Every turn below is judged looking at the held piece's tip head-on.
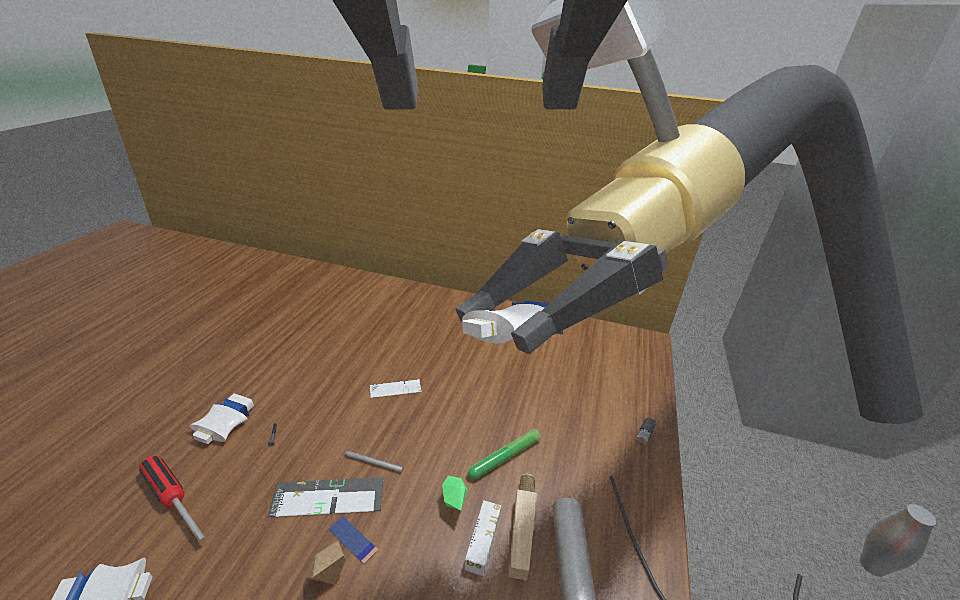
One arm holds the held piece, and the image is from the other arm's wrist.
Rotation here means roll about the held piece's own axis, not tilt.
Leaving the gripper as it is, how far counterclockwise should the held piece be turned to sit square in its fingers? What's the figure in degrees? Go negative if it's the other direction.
-8
